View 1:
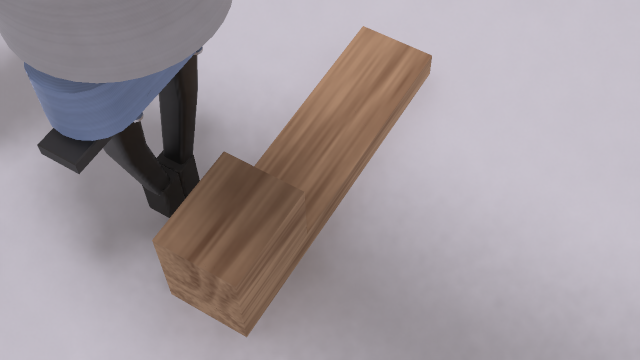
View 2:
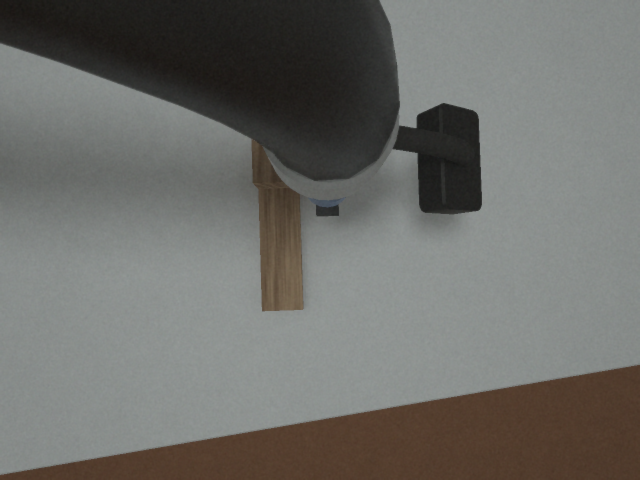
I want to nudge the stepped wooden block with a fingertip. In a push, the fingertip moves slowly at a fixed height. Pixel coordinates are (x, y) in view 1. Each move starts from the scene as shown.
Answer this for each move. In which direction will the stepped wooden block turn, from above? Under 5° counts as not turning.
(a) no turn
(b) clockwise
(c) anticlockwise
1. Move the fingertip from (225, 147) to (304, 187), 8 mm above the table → b
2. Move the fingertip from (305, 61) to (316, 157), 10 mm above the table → b
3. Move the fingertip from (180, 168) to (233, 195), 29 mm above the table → c
